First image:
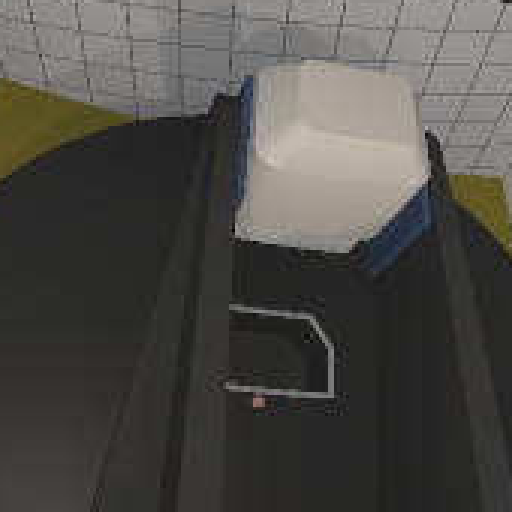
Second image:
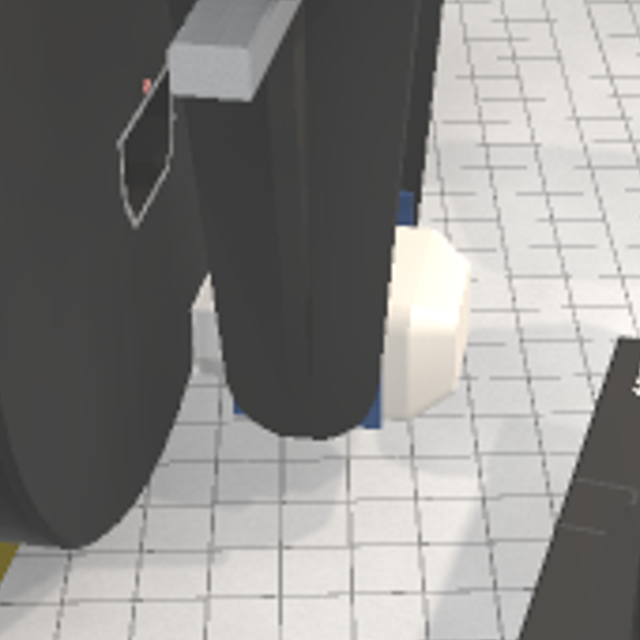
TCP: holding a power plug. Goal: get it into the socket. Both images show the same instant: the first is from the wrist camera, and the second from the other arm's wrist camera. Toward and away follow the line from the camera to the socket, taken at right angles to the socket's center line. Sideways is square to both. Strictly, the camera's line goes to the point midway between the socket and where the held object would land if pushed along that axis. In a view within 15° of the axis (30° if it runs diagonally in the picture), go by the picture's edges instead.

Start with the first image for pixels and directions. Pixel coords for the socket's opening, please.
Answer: [260, 350]
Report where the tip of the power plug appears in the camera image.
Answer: [284, 213]
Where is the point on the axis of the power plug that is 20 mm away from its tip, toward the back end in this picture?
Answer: [319, 161]
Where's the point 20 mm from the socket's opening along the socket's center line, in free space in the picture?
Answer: [295, 318]
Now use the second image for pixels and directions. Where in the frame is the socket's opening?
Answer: [149, 148]
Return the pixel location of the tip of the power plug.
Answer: [212, 304]
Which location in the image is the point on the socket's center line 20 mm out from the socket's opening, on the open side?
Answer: [286, 159]
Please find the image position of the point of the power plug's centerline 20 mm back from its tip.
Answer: [345, 316]
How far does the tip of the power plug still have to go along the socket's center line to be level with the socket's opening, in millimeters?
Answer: 8 mm
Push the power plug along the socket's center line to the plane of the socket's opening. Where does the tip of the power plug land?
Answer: [157, 298]
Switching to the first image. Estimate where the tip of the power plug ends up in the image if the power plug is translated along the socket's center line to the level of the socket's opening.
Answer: [271, 231]
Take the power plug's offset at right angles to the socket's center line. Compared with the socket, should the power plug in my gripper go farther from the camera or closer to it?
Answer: It should go closer to the camera.
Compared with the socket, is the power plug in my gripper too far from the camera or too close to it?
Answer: It's too far from the camera.
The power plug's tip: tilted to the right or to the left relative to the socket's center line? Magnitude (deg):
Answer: 0°
